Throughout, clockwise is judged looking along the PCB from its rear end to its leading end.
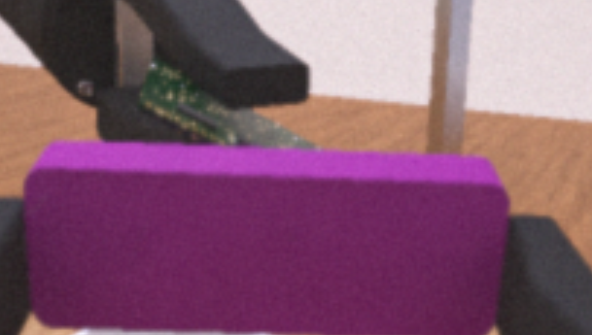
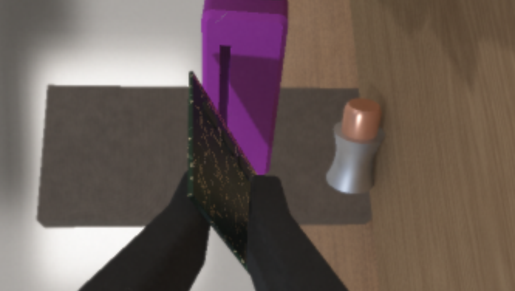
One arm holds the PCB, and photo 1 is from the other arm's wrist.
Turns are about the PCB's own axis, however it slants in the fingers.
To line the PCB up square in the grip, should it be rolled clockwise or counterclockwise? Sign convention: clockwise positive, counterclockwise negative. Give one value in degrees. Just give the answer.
28.0
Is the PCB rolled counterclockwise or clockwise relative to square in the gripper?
Counterclockwise
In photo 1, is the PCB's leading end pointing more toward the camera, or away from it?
Toward
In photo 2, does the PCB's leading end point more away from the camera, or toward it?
Away
